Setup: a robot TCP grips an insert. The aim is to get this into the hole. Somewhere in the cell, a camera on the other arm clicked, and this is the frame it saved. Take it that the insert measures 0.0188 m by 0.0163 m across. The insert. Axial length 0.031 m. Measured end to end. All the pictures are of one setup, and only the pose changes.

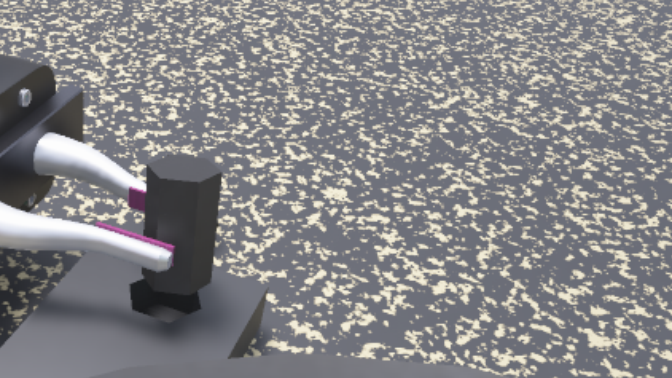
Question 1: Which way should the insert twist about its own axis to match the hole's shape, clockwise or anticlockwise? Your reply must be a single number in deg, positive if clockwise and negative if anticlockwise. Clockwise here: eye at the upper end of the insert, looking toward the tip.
15

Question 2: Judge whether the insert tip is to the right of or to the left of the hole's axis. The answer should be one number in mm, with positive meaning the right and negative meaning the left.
2.6

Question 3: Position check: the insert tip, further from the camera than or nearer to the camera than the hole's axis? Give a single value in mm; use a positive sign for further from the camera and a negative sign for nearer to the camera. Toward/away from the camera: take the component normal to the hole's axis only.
-1.1

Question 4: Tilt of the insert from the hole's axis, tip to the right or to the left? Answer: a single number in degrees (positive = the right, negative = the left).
2
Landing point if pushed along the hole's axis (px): (173, 299)

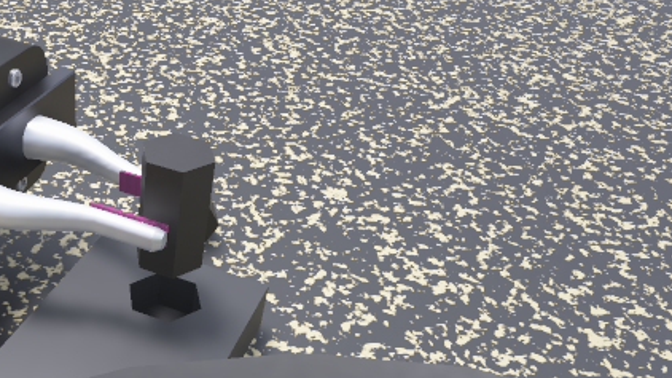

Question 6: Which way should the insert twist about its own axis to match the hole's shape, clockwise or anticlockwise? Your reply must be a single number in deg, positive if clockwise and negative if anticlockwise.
0

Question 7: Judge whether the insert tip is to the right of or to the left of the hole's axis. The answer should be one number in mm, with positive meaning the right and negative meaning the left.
0.0

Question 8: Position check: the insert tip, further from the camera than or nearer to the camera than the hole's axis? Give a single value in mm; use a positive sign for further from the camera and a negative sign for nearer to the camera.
0.0

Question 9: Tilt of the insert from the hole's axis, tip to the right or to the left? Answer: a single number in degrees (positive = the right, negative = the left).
0
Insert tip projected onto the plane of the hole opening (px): (164, 296)

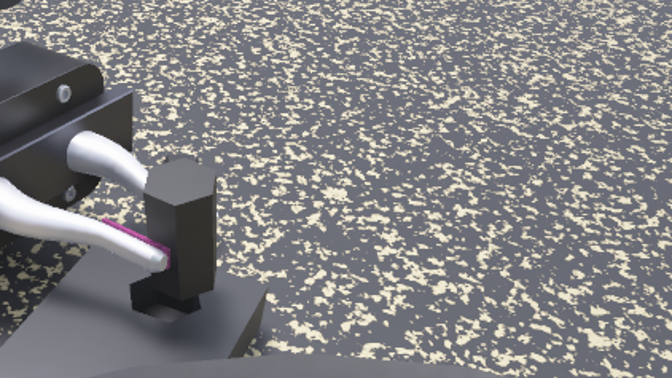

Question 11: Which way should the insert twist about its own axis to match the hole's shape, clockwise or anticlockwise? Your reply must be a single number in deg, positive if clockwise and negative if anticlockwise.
-14

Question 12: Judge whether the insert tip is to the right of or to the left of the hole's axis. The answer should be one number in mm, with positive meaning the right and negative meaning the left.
4.8

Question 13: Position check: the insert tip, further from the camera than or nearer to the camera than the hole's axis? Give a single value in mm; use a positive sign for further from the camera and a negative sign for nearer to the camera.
-1.4

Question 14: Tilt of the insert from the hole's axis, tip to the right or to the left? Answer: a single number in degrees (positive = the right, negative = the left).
7
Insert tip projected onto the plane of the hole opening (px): (181, 301)

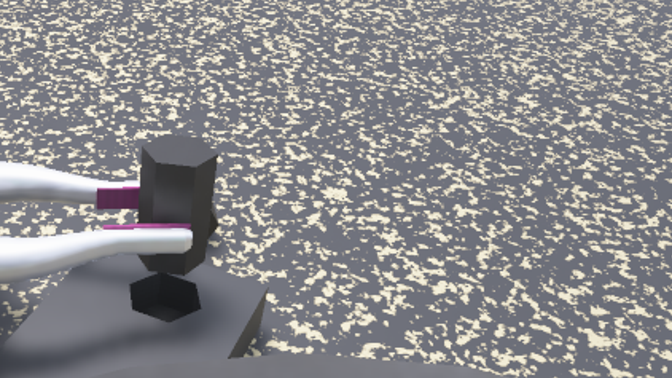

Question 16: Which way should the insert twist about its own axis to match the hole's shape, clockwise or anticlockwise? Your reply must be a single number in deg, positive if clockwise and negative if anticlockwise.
17

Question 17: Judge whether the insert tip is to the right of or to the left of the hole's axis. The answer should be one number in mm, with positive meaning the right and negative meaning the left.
0.4

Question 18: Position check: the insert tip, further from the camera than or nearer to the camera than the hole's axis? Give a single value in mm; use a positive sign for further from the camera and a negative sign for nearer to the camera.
2.9

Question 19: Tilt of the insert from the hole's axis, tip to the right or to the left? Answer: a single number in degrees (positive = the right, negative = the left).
0
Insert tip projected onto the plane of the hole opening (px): (166, 289)

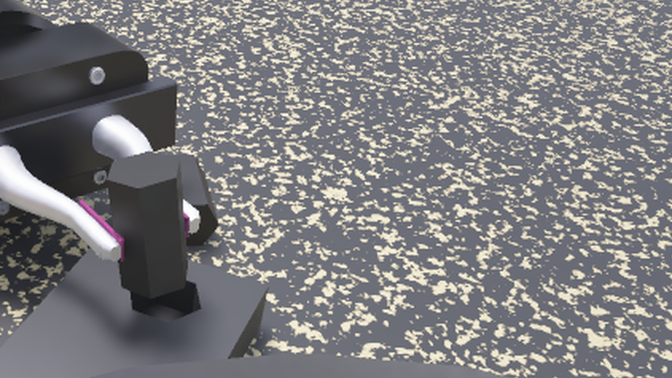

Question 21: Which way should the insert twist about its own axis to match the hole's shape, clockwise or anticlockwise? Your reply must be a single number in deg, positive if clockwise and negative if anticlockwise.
-12

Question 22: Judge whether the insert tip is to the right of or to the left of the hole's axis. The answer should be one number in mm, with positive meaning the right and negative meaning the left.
-3.0

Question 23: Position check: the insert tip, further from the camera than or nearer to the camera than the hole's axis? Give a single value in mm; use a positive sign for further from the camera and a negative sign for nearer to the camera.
-6.6

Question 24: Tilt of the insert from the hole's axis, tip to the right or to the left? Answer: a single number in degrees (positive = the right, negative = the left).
9
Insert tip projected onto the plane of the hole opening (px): (152, 311)

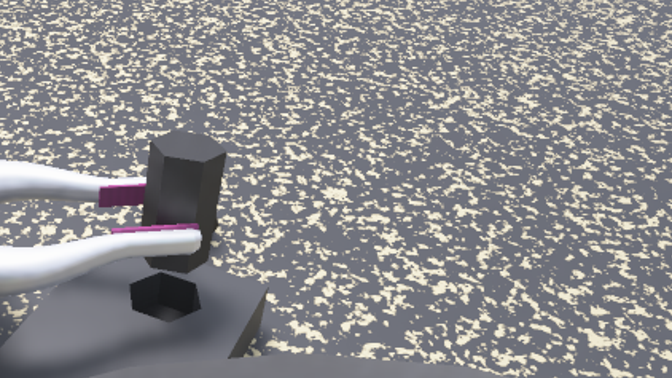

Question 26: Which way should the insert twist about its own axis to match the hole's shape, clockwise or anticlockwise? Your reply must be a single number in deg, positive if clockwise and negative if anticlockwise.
15

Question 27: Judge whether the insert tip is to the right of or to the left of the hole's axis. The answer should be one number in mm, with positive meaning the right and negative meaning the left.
1.1

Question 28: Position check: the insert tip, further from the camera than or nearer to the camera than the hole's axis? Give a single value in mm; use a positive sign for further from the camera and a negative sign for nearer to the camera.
1.5

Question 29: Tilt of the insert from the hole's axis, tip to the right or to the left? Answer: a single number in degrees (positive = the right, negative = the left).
-2
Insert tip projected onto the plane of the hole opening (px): (169, 293)

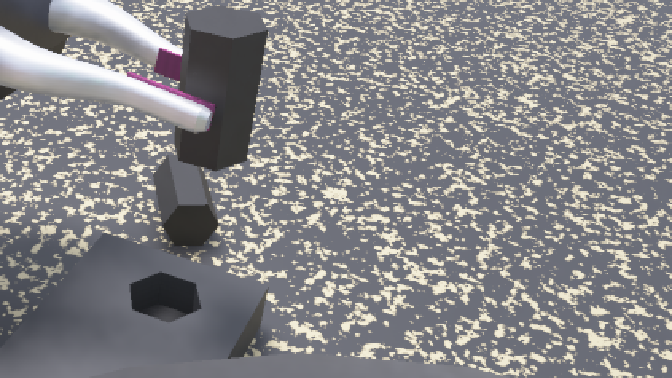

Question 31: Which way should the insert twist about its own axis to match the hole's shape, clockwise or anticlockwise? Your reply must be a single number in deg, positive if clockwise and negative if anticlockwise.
0

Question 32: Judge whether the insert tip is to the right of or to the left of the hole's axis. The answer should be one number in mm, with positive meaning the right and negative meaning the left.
7.4

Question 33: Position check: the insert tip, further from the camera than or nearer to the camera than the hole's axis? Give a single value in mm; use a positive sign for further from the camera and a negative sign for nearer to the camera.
3.3

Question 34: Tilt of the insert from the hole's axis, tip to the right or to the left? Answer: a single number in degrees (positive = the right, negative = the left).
0
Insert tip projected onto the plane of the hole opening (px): (191, 291)

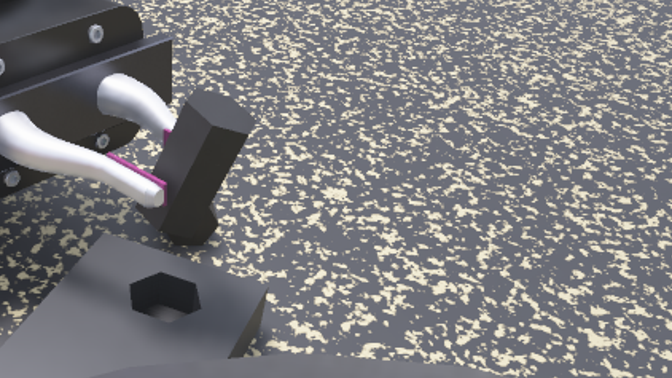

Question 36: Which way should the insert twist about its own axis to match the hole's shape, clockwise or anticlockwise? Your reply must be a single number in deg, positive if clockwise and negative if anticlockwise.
-24

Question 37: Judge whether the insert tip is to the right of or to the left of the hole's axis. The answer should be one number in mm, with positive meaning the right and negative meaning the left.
-1.0

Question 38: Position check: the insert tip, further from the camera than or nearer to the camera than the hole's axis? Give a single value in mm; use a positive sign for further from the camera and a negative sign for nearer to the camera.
2.0

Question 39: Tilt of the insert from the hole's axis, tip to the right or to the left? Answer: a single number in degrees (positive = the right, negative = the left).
-19
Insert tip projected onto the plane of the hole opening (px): (161, 291)
